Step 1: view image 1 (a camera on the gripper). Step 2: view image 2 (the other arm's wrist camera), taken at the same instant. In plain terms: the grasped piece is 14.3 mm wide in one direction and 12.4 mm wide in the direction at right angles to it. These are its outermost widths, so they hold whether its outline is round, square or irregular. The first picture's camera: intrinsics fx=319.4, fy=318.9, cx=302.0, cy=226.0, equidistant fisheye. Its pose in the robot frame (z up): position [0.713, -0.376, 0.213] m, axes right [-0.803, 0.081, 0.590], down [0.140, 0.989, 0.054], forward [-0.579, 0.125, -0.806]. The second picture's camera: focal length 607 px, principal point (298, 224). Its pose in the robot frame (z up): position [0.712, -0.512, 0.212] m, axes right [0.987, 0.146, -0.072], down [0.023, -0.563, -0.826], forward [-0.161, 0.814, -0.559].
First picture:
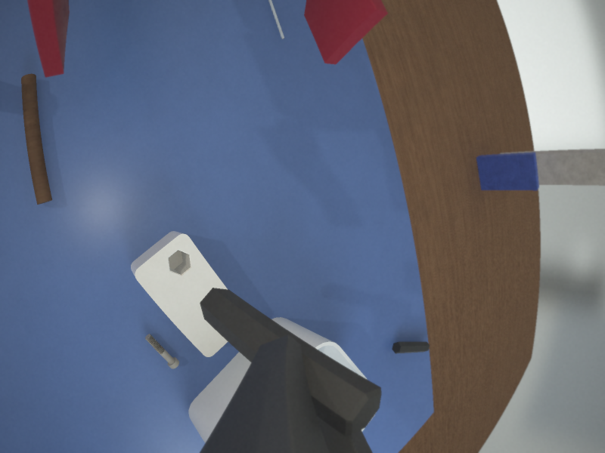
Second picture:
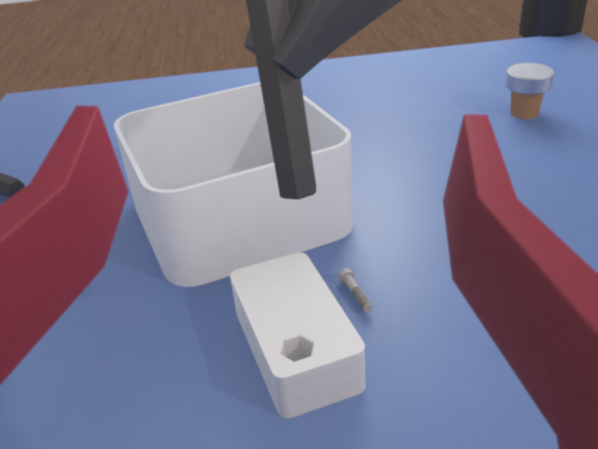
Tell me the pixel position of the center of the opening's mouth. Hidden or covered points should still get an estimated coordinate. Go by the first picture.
(179, 262)
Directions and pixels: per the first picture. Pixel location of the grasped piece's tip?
(215, 303)
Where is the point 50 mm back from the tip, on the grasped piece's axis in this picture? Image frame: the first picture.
(310, 376)
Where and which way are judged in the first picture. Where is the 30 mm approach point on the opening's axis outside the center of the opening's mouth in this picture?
(195, 272)
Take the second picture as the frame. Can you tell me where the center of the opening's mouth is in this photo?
(296, 347)
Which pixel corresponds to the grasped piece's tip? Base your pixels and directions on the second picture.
(298, 193)
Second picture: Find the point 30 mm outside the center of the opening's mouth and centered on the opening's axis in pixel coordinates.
(291, 290)
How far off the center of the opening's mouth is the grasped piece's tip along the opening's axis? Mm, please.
71.2 mm
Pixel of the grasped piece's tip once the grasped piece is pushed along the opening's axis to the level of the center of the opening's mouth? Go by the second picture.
(311, 343)
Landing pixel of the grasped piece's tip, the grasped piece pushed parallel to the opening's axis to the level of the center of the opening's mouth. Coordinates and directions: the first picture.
(171, 269)
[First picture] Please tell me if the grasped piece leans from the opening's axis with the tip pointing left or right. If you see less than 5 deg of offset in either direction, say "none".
left
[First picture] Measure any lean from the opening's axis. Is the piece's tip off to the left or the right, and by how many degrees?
The left, 7°
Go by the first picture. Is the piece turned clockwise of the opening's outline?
No.
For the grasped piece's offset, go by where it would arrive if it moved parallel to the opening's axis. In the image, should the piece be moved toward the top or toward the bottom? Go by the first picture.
Top
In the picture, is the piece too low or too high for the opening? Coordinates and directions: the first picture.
It's too low in the picture.
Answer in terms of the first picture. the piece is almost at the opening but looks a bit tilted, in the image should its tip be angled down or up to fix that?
its tip should be angled down.
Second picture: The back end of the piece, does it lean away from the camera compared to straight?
Yes
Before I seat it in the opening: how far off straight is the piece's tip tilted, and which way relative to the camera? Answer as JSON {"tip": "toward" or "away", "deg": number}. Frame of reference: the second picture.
{"tip": "toward", "deg": 12}
